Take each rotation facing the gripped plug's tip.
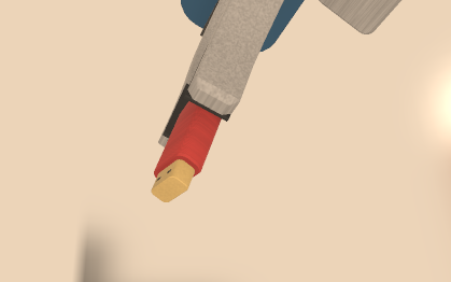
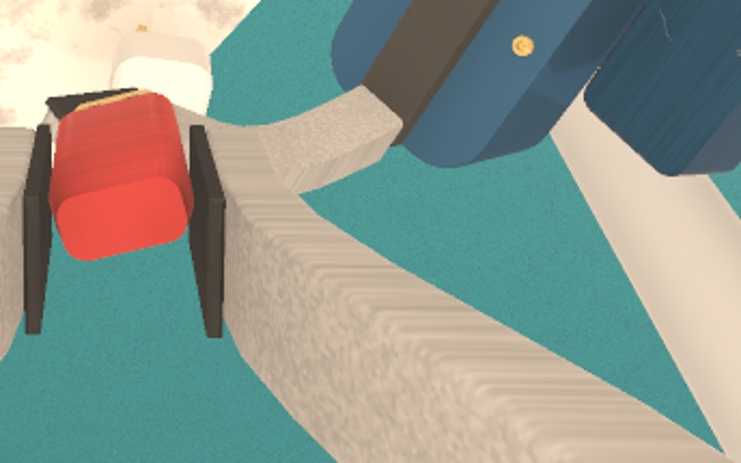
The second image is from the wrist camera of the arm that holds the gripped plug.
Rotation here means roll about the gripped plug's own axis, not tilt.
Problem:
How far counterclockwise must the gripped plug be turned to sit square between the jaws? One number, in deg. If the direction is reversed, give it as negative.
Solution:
15
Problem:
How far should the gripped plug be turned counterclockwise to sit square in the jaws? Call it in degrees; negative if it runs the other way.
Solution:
15
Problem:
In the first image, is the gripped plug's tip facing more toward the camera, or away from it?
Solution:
Toward
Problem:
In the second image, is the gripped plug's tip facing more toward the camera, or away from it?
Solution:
Away
